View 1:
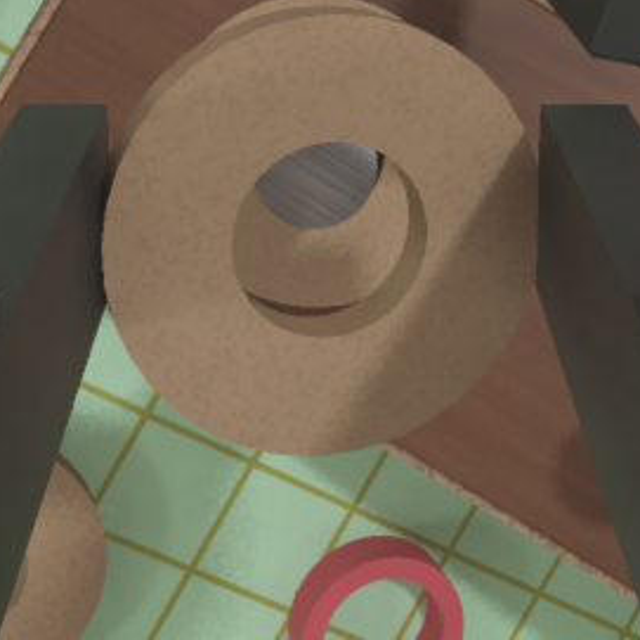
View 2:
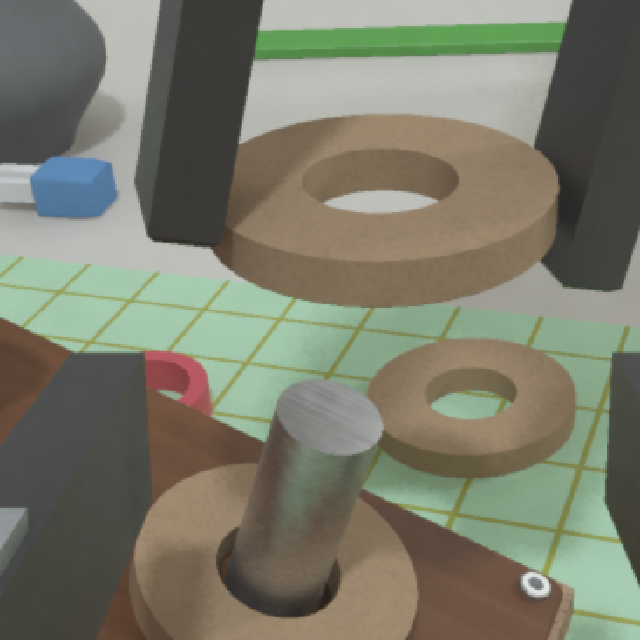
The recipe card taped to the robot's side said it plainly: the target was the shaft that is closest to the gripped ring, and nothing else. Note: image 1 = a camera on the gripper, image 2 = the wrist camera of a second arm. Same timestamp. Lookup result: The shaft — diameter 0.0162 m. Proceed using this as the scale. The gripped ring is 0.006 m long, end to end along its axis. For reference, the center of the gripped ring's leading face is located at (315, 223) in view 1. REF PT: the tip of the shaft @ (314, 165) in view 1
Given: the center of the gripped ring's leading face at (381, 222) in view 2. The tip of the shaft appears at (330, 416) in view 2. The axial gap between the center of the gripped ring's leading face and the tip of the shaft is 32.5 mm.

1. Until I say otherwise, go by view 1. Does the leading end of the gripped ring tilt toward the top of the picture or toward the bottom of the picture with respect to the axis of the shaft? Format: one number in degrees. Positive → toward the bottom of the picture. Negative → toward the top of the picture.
-10
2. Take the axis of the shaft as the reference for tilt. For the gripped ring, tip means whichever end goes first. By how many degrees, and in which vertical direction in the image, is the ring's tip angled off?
10° up
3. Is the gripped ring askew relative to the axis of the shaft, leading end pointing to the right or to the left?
left
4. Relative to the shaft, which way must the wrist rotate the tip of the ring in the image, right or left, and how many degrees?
Right, 14 degrees
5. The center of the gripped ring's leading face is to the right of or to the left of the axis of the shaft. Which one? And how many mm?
0.4 mm right
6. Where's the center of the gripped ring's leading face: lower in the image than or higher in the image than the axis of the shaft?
lower
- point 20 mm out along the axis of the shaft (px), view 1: (313, 177)
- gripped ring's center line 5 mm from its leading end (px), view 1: (327, 236)
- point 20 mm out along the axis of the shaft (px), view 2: (364, 312)
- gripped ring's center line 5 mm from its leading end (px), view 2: (380, 189)
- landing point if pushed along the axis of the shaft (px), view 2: (323, 397)
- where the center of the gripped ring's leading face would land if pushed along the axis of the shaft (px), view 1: (317, 196)
